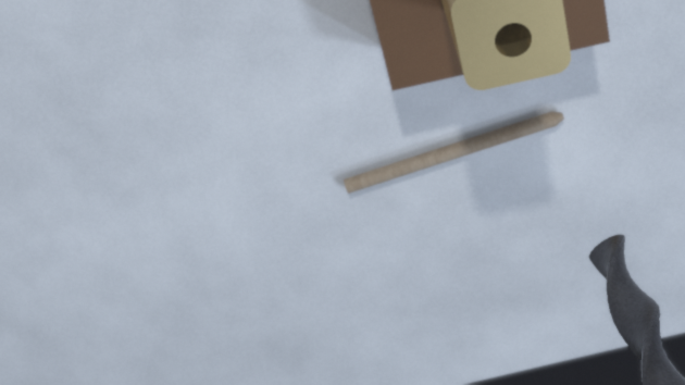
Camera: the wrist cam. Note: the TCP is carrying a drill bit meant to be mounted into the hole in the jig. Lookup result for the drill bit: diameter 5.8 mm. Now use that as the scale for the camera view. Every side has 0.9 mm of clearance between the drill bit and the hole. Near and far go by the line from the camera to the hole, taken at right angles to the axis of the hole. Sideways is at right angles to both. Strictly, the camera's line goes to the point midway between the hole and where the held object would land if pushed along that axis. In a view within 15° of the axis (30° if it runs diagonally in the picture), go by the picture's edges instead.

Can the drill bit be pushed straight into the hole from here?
Yes. It's lined up and straight, so guide it straight in.
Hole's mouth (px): [513, 40]
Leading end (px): [606, 247]
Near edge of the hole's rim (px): [506, 24]
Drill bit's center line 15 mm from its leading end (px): [640, 324]
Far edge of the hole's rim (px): [520, 55]
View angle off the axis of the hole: 26 degrees
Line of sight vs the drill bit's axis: 40 degrees
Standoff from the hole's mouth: 7.18 cm
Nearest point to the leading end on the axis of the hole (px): [607, 251]
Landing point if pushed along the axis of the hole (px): [512, 37]
